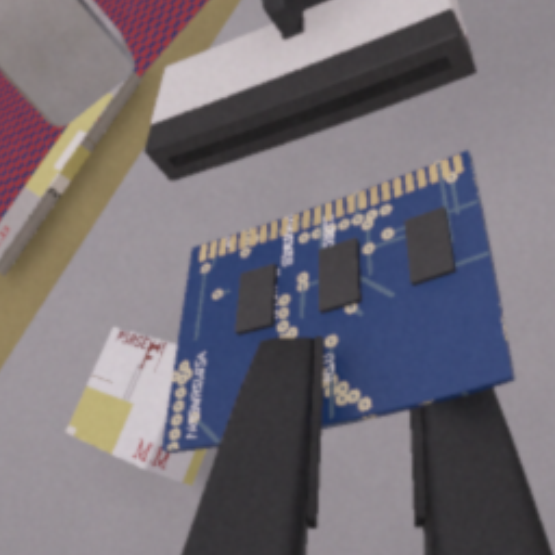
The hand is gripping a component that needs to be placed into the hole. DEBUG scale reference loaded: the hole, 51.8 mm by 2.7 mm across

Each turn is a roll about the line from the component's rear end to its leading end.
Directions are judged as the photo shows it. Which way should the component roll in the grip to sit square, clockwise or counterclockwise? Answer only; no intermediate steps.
clockwise
